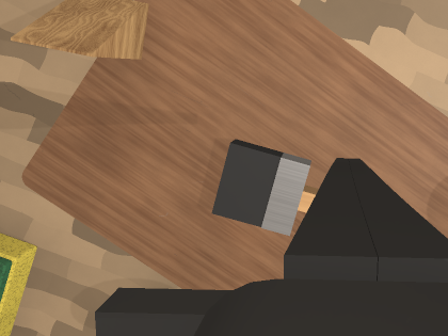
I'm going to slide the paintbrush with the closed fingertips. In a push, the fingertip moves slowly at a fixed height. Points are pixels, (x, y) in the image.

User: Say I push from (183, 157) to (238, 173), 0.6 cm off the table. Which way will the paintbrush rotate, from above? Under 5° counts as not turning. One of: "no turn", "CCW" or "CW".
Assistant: no turn
